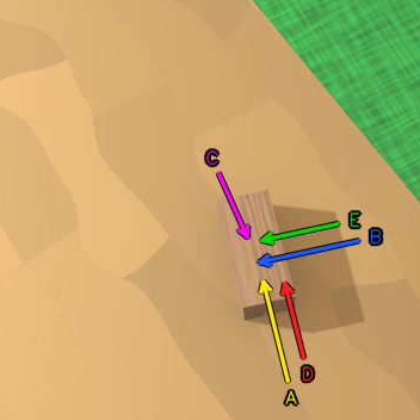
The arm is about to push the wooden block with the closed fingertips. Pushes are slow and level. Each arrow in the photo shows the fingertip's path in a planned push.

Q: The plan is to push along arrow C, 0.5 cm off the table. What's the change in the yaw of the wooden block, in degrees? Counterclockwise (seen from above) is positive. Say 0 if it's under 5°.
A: 0
